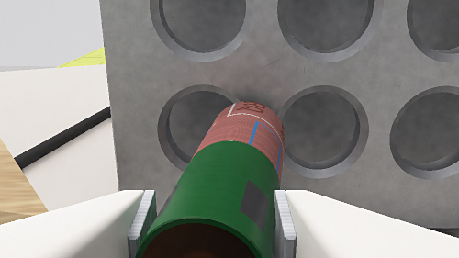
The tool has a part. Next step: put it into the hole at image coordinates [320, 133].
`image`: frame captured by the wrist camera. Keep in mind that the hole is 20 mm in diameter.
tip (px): [248, 138]
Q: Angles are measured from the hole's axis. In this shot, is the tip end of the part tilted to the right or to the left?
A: It's tilted to the right.
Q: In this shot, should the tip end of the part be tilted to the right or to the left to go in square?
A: It should be tilted to the left.
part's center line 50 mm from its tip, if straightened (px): [246, 228]
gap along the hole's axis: 3 mm
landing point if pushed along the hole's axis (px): [248, 135]
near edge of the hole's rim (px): [313, 94]
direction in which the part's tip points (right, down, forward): [0.13, -0.44, 0.89]
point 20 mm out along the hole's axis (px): [332, 159]
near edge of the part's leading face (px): [239, 101]
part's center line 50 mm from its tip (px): [217, 229]
